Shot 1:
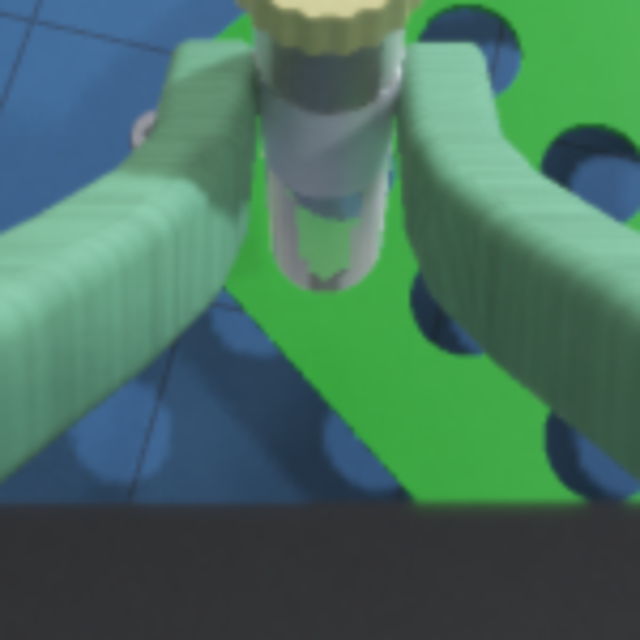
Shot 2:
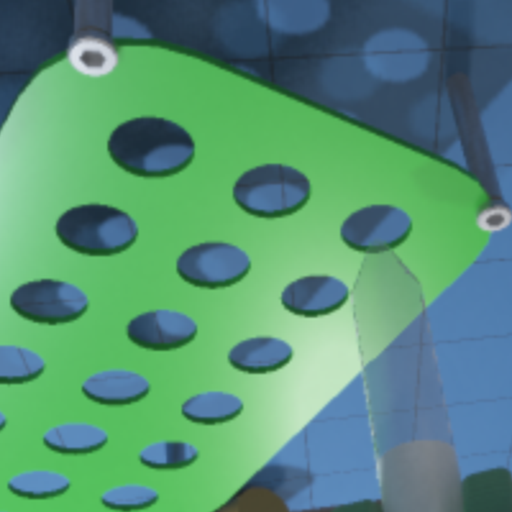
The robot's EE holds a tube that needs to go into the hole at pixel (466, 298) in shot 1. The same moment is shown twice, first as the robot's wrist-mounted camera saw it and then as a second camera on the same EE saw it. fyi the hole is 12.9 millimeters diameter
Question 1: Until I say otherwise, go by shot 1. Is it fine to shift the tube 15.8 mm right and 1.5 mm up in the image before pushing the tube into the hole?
Yes. It's already straight, so go ahead.
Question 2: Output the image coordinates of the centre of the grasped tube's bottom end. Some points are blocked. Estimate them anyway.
[325, 265]
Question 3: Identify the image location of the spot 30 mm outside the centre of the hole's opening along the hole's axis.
[488, 217]
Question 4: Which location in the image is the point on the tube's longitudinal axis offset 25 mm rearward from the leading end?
[326, 188]
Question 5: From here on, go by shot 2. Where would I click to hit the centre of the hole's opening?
[272, 191]
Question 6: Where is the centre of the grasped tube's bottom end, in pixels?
[377, 245]
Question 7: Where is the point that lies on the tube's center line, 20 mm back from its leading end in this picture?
[396, 348]
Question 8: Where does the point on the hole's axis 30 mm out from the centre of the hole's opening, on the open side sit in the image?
[289, 336]
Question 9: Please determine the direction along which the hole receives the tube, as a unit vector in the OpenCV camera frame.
[-0.20, -0.81, 0.55]
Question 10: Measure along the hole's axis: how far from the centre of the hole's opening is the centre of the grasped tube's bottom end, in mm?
17.8 mm
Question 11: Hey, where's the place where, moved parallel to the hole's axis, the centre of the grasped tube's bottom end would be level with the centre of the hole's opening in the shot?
[362, 164]
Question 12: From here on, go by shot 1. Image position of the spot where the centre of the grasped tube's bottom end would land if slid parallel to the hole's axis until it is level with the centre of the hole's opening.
[325, 310]
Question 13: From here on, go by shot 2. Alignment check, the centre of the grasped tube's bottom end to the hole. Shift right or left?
left
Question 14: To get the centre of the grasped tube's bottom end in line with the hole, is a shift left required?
yes
